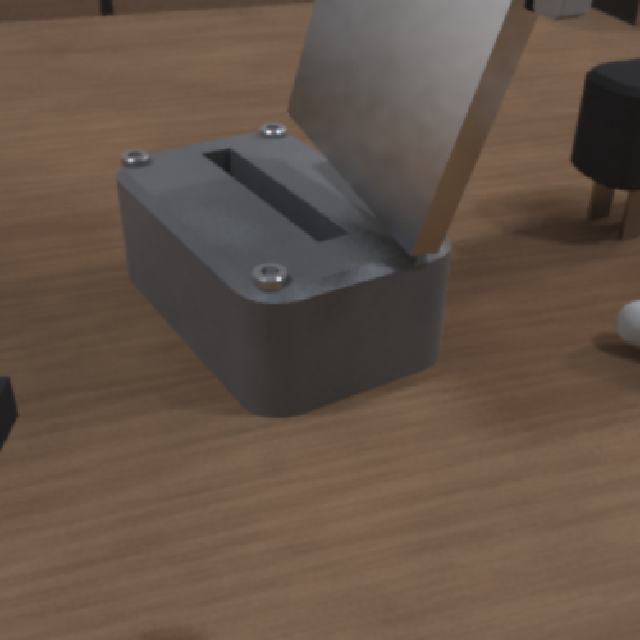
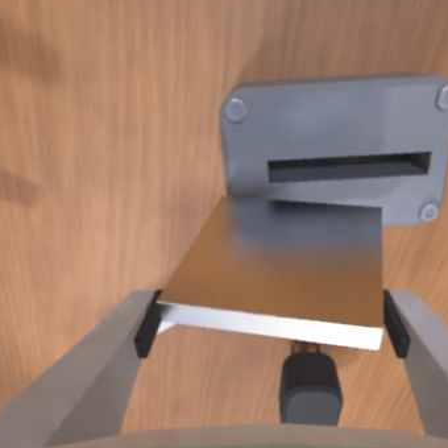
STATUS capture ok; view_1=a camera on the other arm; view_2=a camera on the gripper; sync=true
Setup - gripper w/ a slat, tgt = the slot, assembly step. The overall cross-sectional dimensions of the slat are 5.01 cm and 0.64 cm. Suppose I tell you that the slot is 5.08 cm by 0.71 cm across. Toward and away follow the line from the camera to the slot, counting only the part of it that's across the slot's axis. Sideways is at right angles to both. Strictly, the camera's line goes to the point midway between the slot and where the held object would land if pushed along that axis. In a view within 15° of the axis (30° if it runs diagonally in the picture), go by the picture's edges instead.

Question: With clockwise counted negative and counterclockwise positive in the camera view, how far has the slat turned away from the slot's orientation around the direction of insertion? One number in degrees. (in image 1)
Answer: -2°

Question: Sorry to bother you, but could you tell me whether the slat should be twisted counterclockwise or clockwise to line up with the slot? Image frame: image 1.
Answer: Counterclockwise

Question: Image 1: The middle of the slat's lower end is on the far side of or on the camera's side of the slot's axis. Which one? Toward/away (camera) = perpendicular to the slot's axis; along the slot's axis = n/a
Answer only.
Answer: Camera's side

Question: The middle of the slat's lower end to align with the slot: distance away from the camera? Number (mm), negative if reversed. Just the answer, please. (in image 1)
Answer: +8.5

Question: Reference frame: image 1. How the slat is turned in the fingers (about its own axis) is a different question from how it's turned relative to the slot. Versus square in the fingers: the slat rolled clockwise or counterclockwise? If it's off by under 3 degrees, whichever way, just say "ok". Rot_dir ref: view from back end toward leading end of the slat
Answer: ok

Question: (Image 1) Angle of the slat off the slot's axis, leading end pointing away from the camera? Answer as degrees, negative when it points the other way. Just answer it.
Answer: +7
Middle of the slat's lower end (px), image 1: [356, 178]
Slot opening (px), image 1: [269, 189]
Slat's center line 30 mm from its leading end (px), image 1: [405, 28]
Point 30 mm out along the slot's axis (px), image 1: [265, 38]
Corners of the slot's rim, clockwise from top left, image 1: [201, 152], [229, 146], [350, 233], [318, 241]
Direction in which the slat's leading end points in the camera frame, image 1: [-0.26, 0.71, 0.66]
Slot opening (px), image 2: [348, 168]
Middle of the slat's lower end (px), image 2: [298, 210]
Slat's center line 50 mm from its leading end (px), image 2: [266, 320]
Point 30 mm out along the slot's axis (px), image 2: [370, 198]
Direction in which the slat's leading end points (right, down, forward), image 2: [0.20, -0.65, 0.73]
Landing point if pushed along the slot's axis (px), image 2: [297, 203]
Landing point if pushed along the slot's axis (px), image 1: [355, 207]
